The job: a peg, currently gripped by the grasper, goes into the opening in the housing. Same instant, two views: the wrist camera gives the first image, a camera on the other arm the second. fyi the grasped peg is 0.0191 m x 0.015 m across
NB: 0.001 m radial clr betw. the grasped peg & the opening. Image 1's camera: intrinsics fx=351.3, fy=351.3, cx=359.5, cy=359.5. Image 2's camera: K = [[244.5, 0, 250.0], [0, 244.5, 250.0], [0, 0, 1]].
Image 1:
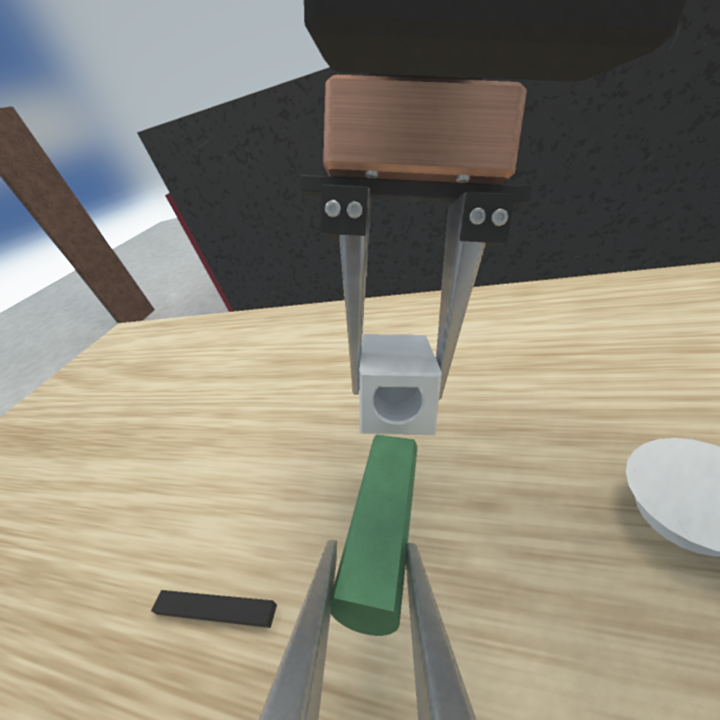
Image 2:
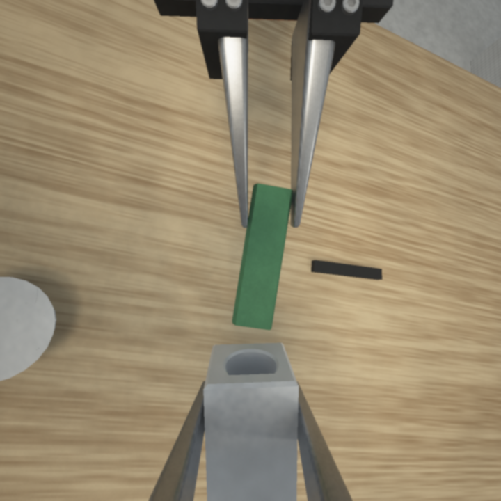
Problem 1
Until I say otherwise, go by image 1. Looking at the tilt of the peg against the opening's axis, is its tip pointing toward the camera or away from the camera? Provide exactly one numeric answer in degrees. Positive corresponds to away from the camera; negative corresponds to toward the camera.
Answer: -5
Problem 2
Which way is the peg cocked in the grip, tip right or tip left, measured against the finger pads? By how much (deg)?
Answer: right, 10°
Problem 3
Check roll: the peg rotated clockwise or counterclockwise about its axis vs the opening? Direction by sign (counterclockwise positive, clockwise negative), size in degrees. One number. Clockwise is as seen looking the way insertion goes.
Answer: 0
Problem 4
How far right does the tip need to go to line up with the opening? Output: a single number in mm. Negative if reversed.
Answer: +3
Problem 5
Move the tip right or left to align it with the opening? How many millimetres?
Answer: right, 3 mm
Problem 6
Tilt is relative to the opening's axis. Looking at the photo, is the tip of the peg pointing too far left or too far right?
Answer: It's pointing too far right.
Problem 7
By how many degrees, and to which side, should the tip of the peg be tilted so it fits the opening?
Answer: 10° to the left
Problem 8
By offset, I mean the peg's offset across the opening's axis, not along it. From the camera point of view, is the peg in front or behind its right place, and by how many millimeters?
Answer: Behind, 16 mm
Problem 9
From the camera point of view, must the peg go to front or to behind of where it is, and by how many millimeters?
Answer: To front, 16 mm
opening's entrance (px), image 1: (397,401)
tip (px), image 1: (394,446)
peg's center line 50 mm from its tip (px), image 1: (373,560)
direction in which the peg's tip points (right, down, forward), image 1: [0.21, -0.47, 0.86]
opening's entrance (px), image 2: (251,363)
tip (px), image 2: (251,324)
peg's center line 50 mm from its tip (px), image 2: (268,220)
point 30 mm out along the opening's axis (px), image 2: (250,292)
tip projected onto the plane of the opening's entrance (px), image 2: (251,343)
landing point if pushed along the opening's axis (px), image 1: (393,433)
